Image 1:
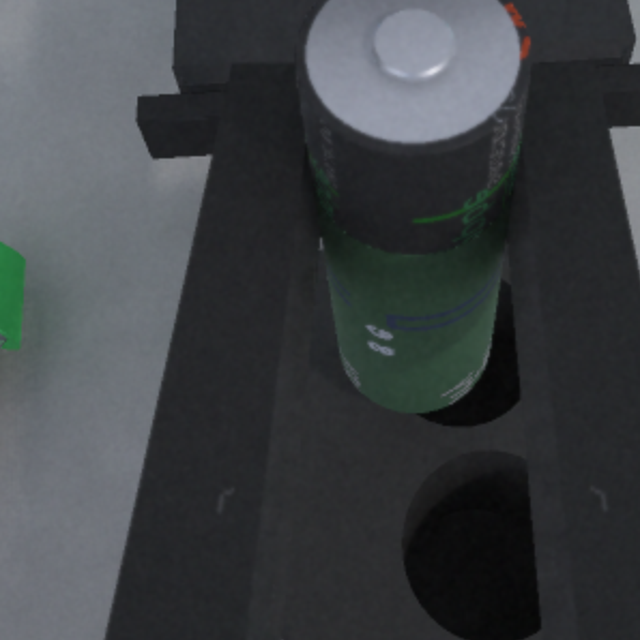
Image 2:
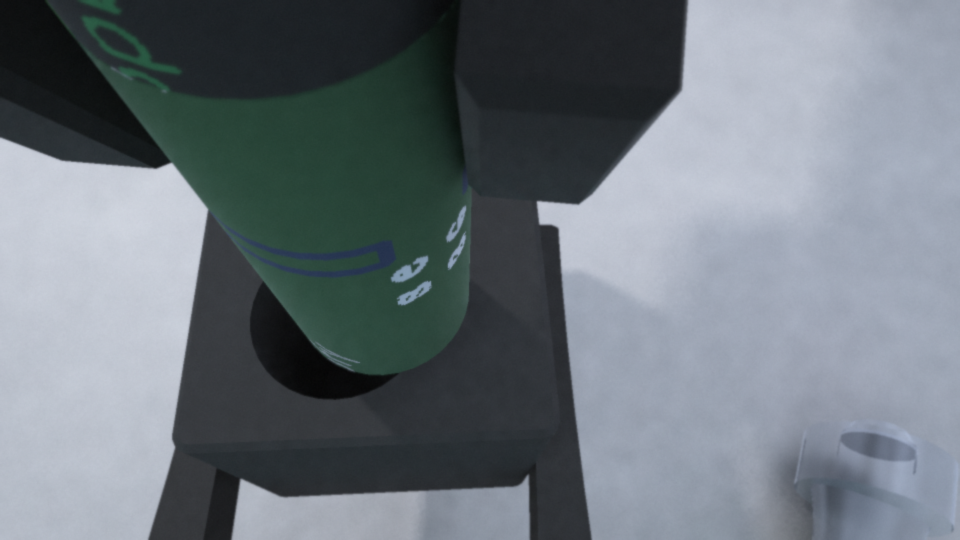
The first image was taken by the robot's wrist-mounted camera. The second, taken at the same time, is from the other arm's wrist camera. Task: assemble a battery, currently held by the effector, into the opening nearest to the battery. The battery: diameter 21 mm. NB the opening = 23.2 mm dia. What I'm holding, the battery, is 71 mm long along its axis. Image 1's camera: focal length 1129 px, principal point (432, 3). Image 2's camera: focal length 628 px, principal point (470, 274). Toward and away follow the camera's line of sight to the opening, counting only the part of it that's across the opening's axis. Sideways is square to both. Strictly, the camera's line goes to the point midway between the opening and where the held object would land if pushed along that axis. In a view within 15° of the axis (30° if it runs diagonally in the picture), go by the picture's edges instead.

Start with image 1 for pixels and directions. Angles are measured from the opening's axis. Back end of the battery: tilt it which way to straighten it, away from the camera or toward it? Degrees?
Toward the camera, 3°
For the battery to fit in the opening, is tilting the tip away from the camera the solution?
Yes
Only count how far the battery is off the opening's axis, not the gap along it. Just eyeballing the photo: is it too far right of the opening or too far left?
It's too far left.
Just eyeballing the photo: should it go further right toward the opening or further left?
It should go further right.
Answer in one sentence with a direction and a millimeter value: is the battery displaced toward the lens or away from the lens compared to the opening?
It is displaced 1.3 mm toward the lens.
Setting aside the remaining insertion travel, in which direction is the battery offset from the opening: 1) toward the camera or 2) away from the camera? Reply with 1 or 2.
1
